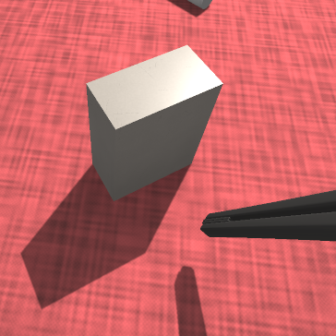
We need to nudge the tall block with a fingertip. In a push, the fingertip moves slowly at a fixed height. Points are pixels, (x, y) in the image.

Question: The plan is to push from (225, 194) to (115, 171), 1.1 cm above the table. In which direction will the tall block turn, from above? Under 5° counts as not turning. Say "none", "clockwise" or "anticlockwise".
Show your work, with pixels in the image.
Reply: In the image, it goes mostly left.
The center of mass is at (147, 130). Projected to the push's height, it's at (143, 153).
The push's line passes below the center of mass.
Pushing left, below the center of mass, turns it clockwise.
Answer: clockwise
